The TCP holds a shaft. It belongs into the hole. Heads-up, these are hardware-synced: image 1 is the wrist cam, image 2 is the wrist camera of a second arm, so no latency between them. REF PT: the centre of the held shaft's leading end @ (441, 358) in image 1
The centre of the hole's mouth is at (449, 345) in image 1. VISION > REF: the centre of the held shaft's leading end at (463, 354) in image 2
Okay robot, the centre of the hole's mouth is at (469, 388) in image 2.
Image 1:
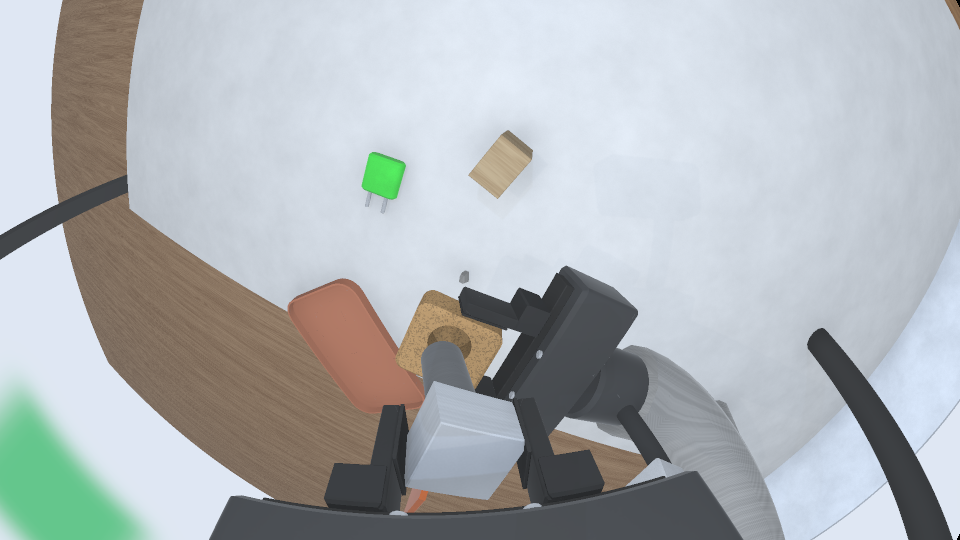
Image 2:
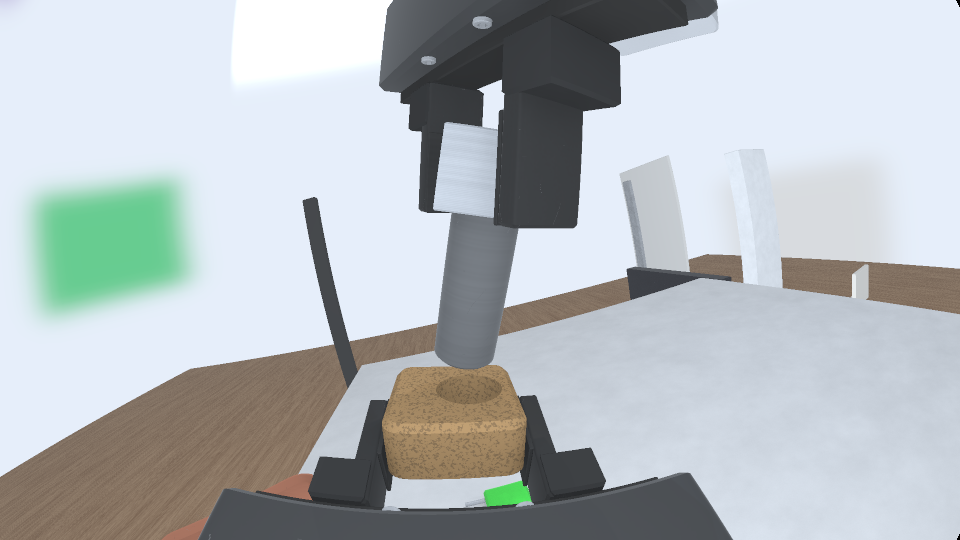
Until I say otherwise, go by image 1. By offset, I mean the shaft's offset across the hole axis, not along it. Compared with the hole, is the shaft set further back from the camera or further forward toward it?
Further back
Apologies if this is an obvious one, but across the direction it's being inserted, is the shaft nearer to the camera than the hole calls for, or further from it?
further
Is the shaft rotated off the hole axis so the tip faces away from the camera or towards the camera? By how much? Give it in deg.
Away, 6°
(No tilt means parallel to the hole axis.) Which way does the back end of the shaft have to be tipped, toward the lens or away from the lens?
Away from the lens
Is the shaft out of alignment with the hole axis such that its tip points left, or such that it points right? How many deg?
Left, 13°
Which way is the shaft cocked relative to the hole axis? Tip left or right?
Left
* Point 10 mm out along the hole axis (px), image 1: (447, 354)
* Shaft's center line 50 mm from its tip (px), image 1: (455, 419)
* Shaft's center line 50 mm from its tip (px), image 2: (485, 217)
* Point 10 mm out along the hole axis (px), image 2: (468, 363)
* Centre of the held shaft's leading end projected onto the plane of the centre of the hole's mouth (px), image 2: (464, 386)
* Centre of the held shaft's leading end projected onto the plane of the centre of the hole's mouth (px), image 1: (444, 346)
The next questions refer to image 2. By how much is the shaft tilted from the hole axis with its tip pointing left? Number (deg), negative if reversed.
9
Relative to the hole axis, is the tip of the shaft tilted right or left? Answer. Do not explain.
Left
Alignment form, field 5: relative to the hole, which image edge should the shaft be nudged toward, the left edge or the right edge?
Right edge
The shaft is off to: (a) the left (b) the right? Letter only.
a
